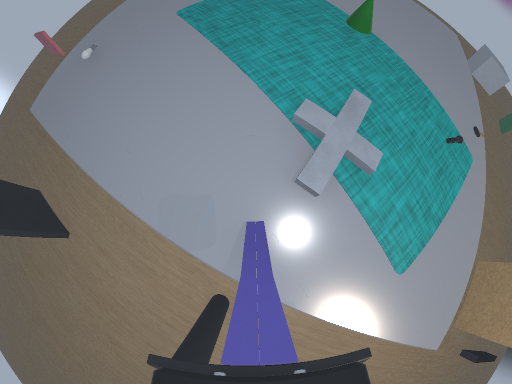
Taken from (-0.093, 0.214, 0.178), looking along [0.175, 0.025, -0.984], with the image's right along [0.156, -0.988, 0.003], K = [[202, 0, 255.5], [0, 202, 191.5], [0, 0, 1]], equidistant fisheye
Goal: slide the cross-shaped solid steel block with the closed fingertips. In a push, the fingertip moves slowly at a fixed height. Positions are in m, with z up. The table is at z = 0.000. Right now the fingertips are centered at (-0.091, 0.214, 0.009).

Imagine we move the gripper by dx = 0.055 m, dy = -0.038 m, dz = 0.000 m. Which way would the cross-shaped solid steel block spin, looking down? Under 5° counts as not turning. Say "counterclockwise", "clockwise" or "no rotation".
no rotation
